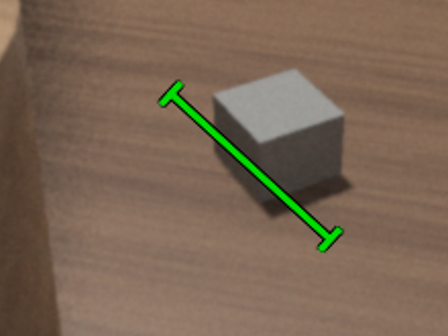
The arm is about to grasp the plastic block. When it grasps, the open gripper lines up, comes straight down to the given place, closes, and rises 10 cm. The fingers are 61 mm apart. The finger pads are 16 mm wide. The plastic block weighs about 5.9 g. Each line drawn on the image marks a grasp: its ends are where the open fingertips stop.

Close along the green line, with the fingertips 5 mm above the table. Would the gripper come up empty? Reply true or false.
false
